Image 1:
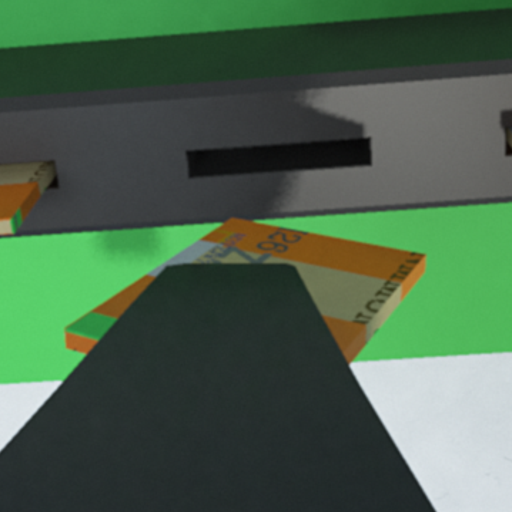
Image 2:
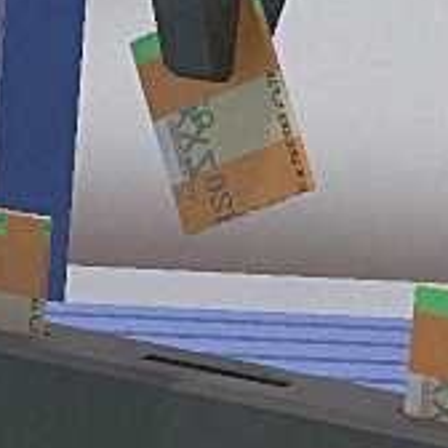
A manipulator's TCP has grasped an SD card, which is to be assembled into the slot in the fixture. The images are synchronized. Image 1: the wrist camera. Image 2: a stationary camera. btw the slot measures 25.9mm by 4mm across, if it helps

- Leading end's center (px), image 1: (324, 242)
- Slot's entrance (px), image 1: (278, 158)
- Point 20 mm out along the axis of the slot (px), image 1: (280, 209)
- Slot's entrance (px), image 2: (215, 370)
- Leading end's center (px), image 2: (249, 213)
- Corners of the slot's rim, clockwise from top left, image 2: (137, 357), (151, 353), (294, 383), (282, 387)
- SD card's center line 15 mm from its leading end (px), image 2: (222, 119)
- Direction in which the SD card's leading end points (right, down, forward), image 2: [0.27, 0.95, -0.13]
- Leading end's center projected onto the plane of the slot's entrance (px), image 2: (235, 377)
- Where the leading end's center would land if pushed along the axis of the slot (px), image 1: (314, 169)

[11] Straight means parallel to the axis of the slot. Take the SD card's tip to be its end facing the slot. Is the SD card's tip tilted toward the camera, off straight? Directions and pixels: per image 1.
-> No.

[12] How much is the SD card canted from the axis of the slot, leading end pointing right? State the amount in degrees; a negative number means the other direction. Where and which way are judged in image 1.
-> 26

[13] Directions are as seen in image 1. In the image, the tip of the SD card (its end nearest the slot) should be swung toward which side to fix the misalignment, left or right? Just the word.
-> left

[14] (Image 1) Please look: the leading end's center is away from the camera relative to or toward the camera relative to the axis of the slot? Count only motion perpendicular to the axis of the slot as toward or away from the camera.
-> Away

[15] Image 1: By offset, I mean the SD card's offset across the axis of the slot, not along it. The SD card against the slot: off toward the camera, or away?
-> away

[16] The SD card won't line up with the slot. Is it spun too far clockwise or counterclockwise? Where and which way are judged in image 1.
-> It's spun 5° too far clockwise.

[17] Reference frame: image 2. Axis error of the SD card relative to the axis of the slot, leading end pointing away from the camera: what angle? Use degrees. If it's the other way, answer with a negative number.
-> -16

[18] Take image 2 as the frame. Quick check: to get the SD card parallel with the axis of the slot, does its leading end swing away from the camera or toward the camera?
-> Away
